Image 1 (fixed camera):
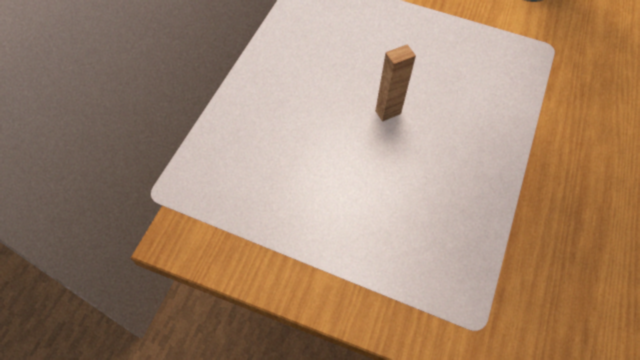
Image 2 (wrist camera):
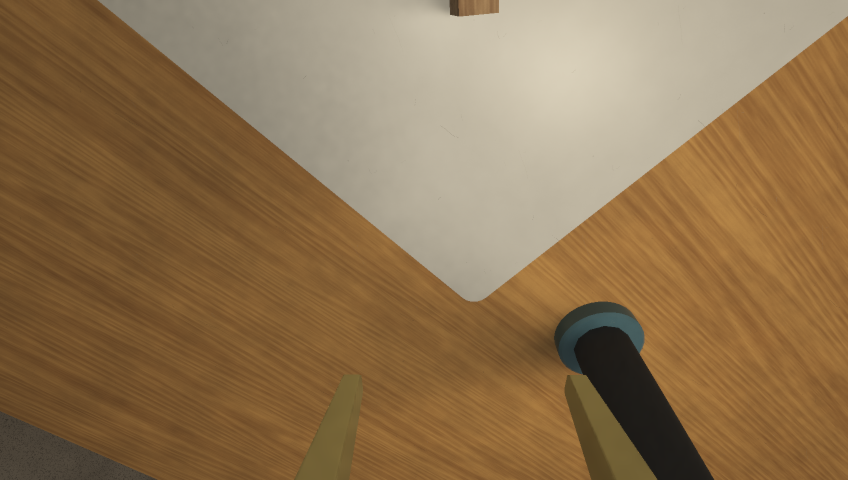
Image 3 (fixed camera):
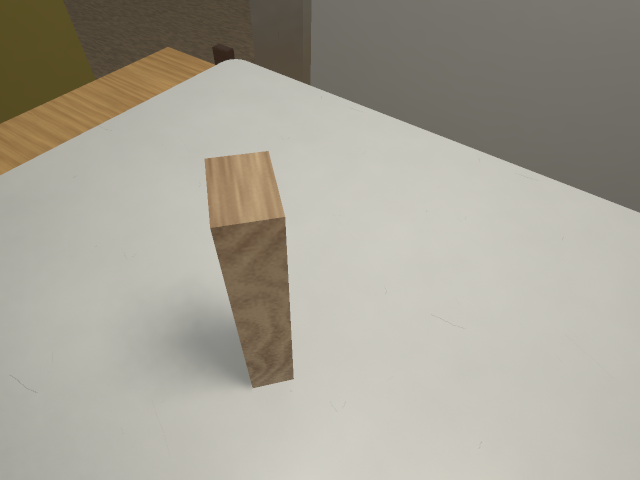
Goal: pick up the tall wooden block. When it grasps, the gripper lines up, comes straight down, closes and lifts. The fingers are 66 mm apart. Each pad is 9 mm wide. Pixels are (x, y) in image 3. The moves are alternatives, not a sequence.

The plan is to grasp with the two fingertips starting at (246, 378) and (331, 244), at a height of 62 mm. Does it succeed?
No.

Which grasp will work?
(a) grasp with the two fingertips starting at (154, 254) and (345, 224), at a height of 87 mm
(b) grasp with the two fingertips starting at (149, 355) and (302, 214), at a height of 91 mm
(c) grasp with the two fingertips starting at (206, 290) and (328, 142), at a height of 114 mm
(a)

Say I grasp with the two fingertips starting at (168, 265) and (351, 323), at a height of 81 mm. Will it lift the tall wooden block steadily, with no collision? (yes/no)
no

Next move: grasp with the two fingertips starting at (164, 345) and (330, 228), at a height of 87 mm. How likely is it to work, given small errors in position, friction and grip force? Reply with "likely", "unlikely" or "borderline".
borderline
